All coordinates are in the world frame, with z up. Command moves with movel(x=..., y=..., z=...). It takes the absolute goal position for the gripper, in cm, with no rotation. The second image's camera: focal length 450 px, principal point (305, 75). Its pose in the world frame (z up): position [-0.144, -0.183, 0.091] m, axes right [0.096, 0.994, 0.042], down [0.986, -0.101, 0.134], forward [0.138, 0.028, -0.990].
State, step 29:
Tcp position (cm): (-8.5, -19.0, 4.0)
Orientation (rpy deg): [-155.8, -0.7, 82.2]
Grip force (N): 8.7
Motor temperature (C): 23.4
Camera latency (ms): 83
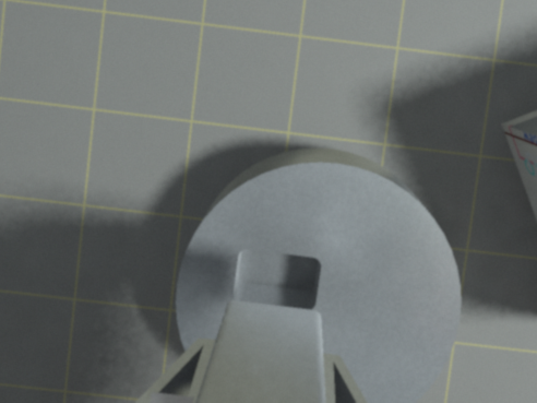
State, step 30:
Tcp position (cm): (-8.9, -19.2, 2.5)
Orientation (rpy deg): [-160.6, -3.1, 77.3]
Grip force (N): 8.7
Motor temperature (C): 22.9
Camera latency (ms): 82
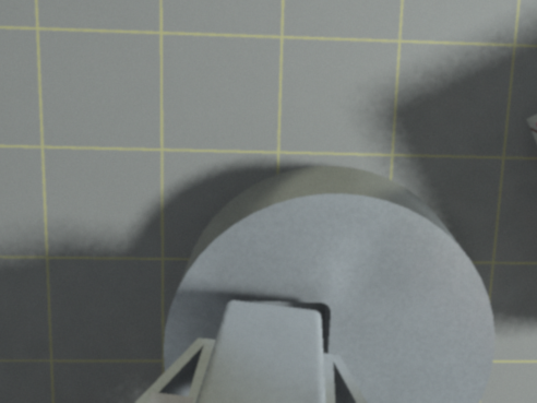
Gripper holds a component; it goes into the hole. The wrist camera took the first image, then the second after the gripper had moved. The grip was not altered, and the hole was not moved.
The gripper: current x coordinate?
-8.9
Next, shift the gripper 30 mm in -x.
movel(x=-11.9, y=-19.2, z=2.5)
